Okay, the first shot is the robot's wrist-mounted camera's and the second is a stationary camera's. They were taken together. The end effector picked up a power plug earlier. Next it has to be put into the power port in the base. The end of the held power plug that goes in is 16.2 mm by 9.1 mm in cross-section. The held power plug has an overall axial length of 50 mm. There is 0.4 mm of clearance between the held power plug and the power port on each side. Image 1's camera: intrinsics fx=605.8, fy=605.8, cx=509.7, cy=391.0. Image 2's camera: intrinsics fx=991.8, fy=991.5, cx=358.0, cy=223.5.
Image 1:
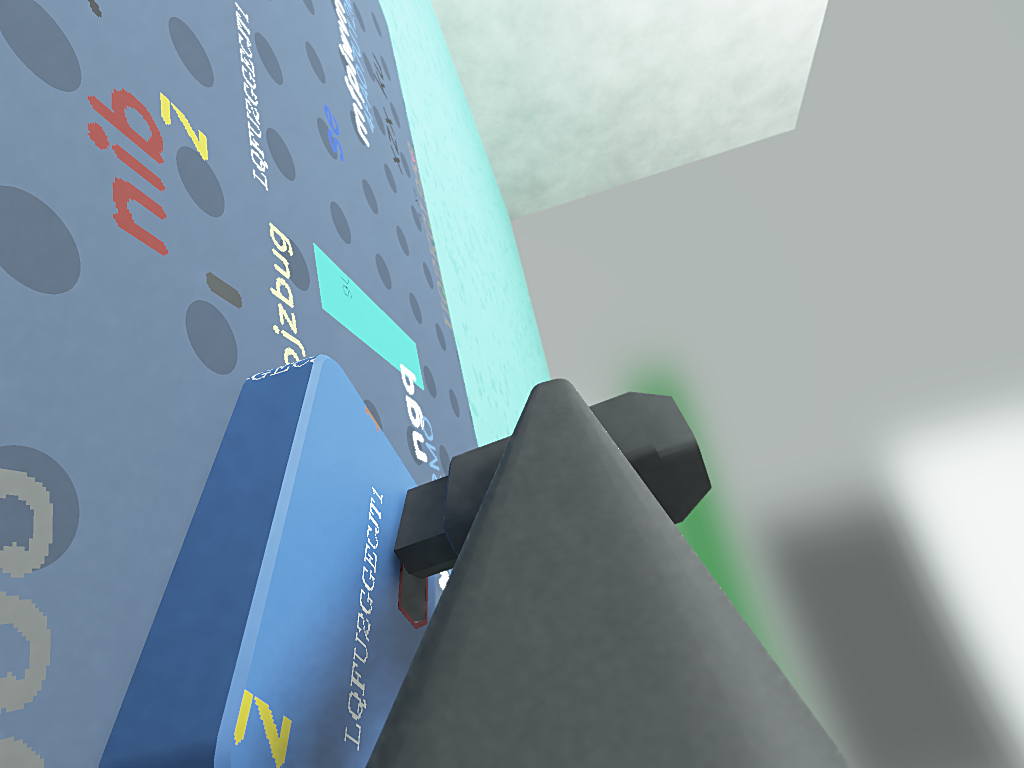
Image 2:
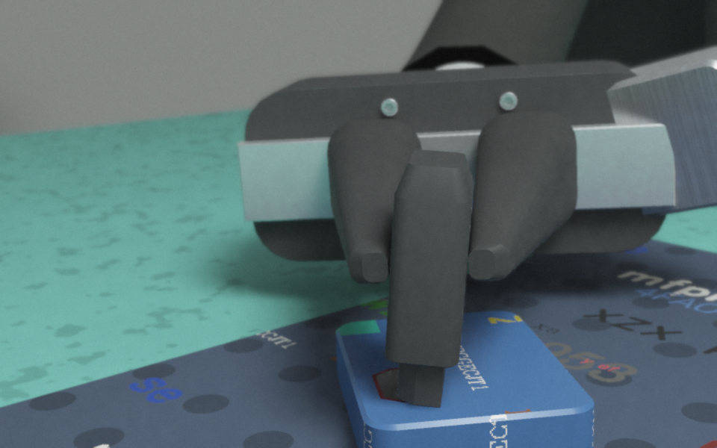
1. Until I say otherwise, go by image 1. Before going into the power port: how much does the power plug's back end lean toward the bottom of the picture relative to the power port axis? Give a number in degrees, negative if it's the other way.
-4.5
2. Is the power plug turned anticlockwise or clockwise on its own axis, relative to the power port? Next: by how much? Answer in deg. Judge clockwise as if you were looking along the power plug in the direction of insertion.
15.3 degrees clockwise
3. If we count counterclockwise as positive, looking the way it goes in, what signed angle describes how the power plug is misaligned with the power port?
-15.3°
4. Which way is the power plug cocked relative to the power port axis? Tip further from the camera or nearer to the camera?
Further
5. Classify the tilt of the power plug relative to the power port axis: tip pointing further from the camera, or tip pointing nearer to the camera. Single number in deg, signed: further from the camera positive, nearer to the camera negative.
2.4
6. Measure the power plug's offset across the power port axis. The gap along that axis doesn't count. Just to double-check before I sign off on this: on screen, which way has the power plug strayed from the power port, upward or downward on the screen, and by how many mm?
Upward, 6 mm
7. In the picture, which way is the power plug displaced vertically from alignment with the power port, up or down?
Up
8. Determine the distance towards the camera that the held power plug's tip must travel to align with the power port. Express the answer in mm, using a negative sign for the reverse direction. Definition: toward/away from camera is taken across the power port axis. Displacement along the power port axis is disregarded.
0
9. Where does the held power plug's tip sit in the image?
[412, 537]
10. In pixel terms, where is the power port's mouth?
[414, 573]
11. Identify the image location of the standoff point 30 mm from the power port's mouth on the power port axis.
[585, 530]
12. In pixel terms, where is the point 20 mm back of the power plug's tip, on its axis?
[519, 500]
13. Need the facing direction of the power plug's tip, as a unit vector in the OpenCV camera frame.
[-0.92, 0.35, 0.15]
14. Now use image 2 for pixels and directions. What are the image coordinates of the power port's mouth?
[402, 384]
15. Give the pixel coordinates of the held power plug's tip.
[421, 389]
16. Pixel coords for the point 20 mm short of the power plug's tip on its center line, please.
[427, 300]
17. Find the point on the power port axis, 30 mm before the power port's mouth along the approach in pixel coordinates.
[398, 250]
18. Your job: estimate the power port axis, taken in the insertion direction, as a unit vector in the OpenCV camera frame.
[0.04, 0.97, 0.24]
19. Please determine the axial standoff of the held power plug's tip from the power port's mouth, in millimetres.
1
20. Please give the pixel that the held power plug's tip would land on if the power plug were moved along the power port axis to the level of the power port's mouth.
[421, 392]
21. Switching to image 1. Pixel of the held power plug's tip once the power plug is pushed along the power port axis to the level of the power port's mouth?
[408, 538]
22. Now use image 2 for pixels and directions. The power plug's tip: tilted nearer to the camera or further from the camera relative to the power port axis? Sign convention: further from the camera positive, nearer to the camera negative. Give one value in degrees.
1.4
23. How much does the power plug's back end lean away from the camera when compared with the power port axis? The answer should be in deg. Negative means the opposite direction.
-1.4
